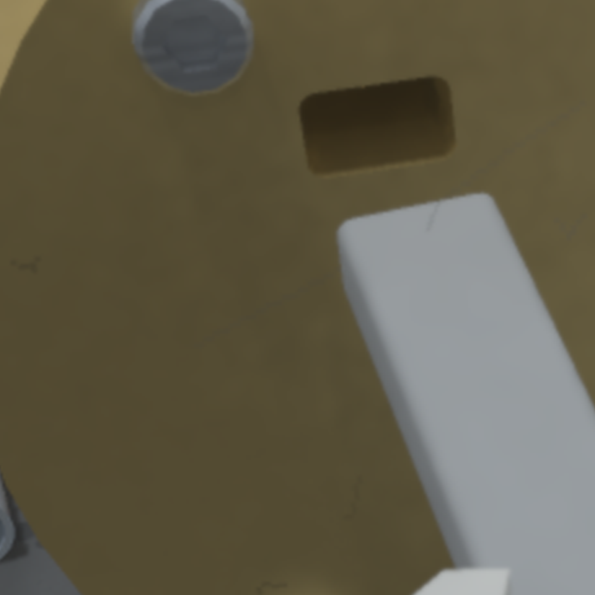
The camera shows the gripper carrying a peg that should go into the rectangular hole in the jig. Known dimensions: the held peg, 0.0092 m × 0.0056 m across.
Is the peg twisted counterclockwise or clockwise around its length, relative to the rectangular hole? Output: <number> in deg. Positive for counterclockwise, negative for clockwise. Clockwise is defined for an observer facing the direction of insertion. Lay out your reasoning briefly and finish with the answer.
Across its tip, its midline runs from [346, 256] to [487, 227]
Matched to the rectangular hole, that would run from [346, 257] to [487, 227]
So it's rolled about 1° clockwise
So: -1
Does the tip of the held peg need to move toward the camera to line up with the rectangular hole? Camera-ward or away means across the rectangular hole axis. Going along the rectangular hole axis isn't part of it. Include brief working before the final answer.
Tip at [417, 242], rectangular hole at [378, 127]
Gap along the axis ≈ 15.5 mm
Pushed straight in, it lands at [378, 111]
Its miss has a component of 15.5 px toward the camera
Scale that way ≈ 14.71 px/mm
Offset = 15.5 / 14.71 = 1.1 mm
So: no
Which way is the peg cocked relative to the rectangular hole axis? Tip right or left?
left
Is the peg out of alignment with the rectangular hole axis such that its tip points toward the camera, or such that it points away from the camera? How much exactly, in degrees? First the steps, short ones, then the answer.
If it were straight, the peg would be seen about 32° from end-on
It's seen about 39° from end-on
Its tail end leans 39 - 32 = 7° away from the camera, so its tip points toward the camera
So: toward, 7°
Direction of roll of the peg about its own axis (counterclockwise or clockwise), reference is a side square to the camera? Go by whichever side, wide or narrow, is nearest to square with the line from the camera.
clockwise
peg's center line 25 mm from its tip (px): [546, 534]
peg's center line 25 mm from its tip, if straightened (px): [496, 505]
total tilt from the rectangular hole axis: 8°
